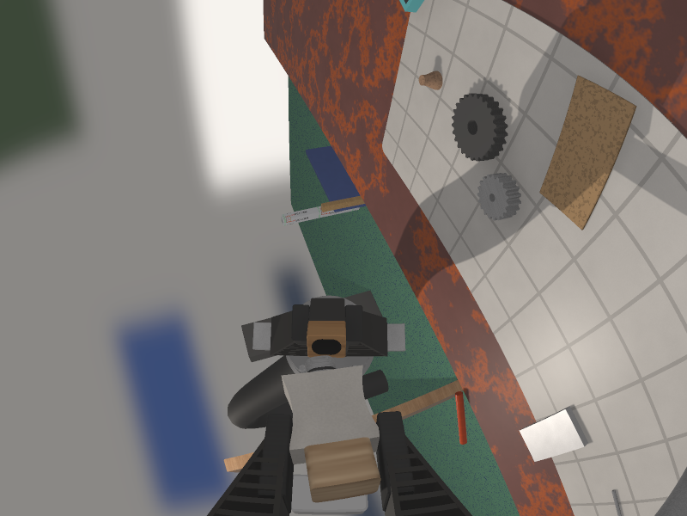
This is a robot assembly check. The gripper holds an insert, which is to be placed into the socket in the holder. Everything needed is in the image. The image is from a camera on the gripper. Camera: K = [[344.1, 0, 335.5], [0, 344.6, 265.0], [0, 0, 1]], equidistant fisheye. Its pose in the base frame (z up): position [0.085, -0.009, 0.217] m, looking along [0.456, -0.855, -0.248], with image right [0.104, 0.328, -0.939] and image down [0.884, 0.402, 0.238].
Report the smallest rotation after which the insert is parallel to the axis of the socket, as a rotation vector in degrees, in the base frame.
[9, -2, 6]

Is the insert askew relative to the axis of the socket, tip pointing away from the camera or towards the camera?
Towards

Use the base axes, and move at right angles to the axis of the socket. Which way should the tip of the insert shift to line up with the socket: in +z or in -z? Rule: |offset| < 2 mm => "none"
-z

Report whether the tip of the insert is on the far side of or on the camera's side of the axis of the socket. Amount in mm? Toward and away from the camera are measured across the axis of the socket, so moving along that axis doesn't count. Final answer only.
Far side, 2.3 mm

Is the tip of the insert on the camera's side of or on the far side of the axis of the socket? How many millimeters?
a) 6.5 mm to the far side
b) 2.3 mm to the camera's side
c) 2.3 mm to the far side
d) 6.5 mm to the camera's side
c

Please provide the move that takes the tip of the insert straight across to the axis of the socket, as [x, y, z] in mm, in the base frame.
[-1.9, 1.0, -2.9]

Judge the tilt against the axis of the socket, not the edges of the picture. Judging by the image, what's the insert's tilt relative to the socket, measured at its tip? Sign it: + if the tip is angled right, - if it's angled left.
-10°

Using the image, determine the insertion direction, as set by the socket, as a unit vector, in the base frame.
[0.00, -0.94, -0.33]

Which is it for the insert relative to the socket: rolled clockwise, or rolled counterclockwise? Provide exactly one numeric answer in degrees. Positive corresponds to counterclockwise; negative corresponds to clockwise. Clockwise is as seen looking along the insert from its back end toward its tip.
1

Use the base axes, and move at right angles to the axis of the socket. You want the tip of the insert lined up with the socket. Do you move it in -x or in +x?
-x
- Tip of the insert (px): (319, 362)
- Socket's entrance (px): (326, 347)
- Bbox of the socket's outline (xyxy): [311, 339, 341, 354]
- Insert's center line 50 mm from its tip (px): (341, 471)
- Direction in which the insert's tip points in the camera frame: [-0.17, -0.54, 0.82]

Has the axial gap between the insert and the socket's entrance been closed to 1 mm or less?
No
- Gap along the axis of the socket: 7.5 mm
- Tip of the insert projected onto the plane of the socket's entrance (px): (320, 350)
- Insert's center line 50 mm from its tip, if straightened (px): (314, 466)
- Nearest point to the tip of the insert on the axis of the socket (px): (326, 358)
